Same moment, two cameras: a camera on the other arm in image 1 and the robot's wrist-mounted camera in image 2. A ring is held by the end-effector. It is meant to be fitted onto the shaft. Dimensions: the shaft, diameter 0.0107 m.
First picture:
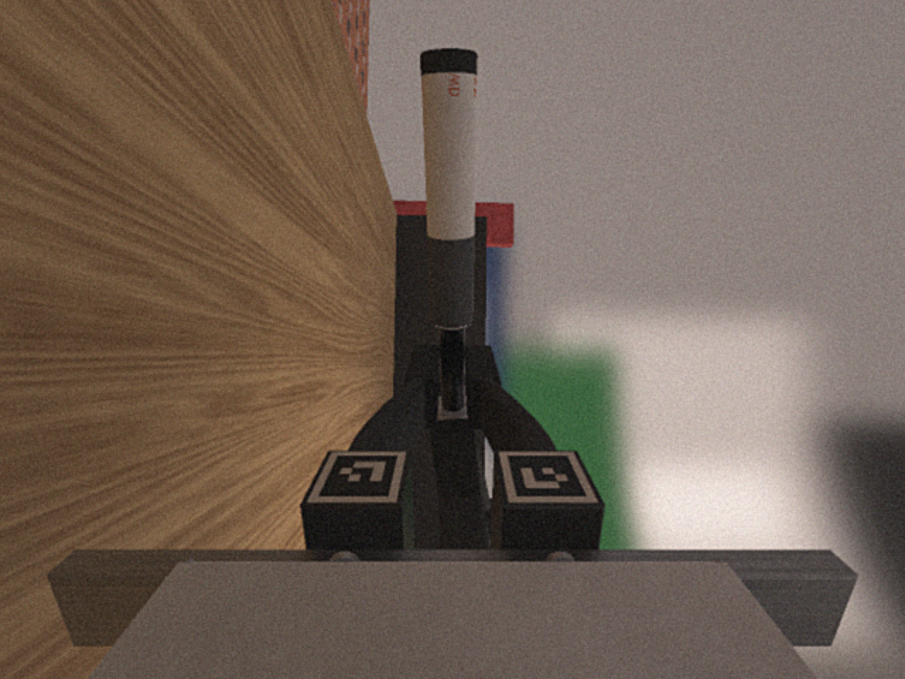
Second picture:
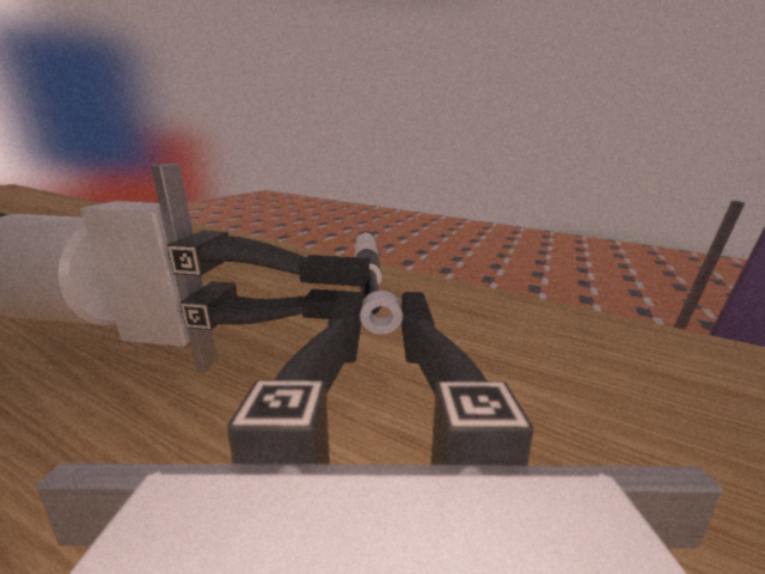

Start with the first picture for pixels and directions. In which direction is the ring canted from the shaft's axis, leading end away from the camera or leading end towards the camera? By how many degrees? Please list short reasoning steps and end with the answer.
Leading end at [453, 404]
10 mm back along its center line: [452, 422]
If it were straight, that would be at [454, 421]
The difference has a component of 0.9 px towards the camera
At about 1.34 px/mm, that's 0.9 / 1.34 = 0.7 mm
Its back end leans asin(0.7 / 10) = 4° that way, so its leading end points away from the camera
So: Away, 4°

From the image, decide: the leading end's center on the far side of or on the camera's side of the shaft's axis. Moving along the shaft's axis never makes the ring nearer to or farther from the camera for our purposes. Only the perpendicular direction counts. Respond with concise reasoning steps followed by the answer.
The first picture: leading end at [453, 404], shaft at [453, 404]
The second picture: leading end at [381, 308], shaft at [370, 305]
Let g be the gap along the axis, d the offset away from the first picture's camera, and s the offset to the right in the first picture
s ≈ 0.3 mm
In the first picture it looks 0.0 mm out along the axis: 0.8 g - 0.6 d = 0.0
In the second picture it looks 5.1 mm across the axis (right is positive): 1.0 d + 0.1 s = 5.1
Solving: g = 3.8 mm, d = 5.1 mm
So: Far side

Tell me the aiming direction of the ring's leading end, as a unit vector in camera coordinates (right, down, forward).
[0.05, -0.91, -0.40]

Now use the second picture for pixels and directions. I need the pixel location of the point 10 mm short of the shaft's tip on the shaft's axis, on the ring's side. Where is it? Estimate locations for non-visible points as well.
[371, 314]

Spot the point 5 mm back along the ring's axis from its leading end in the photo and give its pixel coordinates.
[381, 313]

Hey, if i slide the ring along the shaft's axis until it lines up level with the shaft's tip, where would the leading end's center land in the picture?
[380, 305]

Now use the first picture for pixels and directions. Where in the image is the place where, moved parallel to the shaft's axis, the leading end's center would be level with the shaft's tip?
[453, 398]
